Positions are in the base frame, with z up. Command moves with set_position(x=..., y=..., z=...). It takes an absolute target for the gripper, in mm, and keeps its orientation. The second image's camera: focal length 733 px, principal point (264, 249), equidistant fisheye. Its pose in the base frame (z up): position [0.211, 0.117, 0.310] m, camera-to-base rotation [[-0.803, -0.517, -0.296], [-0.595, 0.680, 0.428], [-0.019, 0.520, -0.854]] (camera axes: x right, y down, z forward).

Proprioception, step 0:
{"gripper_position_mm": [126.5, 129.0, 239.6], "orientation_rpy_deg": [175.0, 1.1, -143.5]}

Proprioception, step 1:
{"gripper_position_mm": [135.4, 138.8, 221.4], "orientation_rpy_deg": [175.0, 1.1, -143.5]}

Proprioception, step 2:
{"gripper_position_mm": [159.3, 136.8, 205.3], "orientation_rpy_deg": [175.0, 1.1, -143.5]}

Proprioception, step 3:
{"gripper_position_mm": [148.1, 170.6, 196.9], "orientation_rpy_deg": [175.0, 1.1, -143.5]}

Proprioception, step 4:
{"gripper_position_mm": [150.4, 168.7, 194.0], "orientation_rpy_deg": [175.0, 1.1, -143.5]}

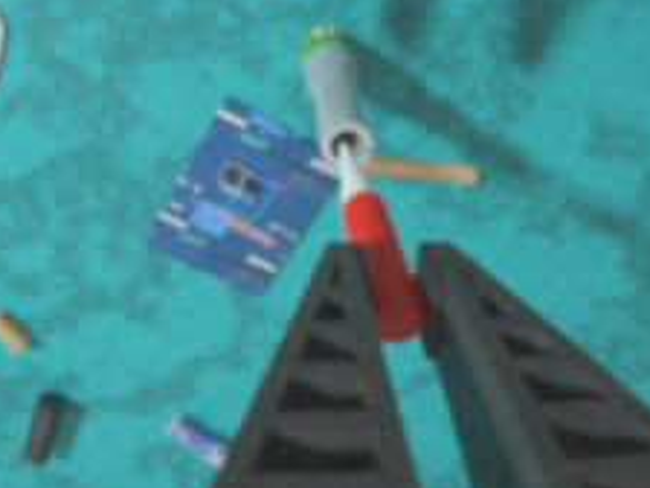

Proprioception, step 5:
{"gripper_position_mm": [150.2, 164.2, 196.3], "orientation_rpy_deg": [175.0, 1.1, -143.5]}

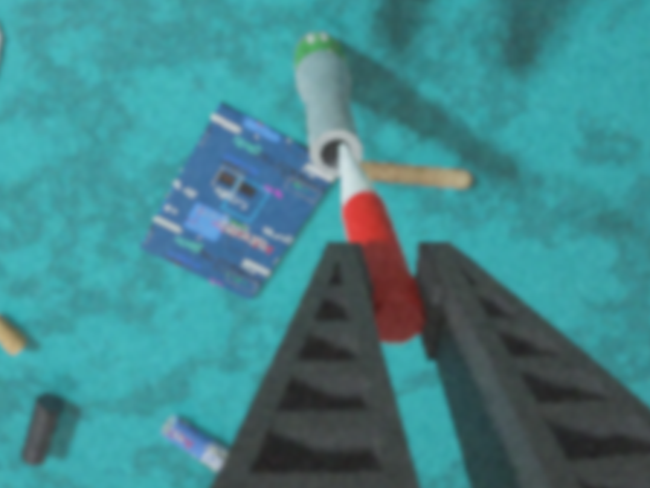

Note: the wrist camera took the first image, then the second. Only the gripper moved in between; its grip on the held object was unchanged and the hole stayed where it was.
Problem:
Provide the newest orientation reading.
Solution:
[175.0, 1.1, -143.5]

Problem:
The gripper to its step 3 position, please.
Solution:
set_position(x=148.1, y=170.6, z=196.9)
